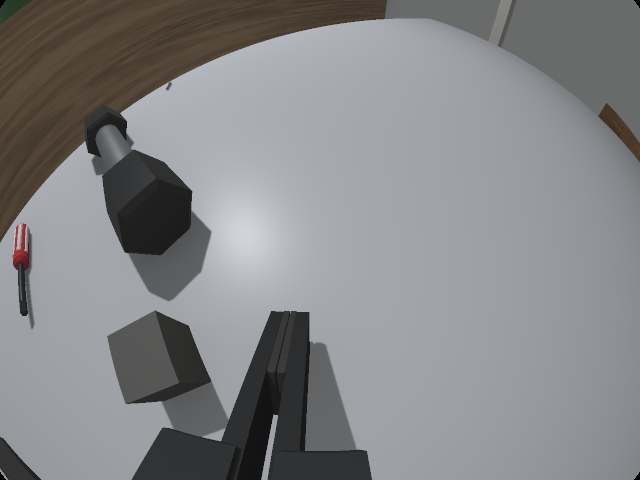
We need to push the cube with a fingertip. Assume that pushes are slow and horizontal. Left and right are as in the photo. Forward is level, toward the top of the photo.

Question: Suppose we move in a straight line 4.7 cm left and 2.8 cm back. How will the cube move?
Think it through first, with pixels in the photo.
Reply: The push goes from (291, 331) to (174, 386).
In the photo, it goes mostly left.
The center of mass is at (158, 361). Projected to the push's height, it's at (164, 362).
The push's line passes below the center of mass.
Pushing left, below the center of mass, turns it clockwise.
Answer: It slides, and turns clockwise by about 45° (seen from above).
